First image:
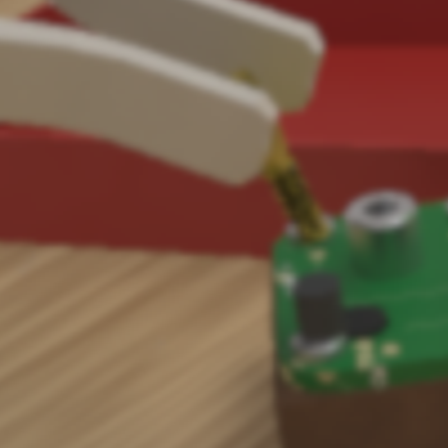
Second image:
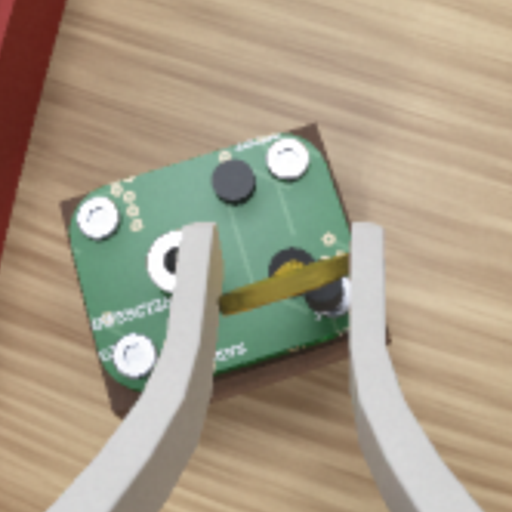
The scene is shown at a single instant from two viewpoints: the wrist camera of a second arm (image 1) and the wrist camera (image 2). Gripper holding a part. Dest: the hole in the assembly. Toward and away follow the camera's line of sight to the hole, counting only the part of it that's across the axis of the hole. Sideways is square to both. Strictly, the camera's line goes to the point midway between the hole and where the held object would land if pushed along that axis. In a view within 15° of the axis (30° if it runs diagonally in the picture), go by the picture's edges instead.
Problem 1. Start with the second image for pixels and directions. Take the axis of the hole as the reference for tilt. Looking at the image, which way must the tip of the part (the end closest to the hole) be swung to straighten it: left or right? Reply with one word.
left
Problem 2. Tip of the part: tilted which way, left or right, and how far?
8° to the right
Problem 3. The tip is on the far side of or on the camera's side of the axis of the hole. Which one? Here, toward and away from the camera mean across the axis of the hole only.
Camera's side
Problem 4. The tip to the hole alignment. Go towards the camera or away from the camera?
Away
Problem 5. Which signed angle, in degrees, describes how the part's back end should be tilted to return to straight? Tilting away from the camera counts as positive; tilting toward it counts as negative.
+17°
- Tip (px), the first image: (315, 236)
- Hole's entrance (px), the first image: (380, 208)
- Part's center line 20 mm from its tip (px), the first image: (242, 96)
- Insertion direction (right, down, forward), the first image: [0.15, 0.89, 0.42]
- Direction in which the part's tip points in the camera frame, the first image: [0.45, 0.85, 0.28]
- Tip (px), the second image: (294, 274)
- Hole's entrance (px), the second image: (178, 260)
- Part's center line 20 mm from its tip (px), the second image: (282, 287)
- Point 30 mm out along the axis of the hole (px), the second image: (135, 192)
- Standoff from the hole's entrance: 5.0 mm
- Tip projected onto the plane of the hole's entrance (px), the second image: (297, 283)
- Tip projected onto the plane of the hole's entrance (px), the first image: (320, 271)
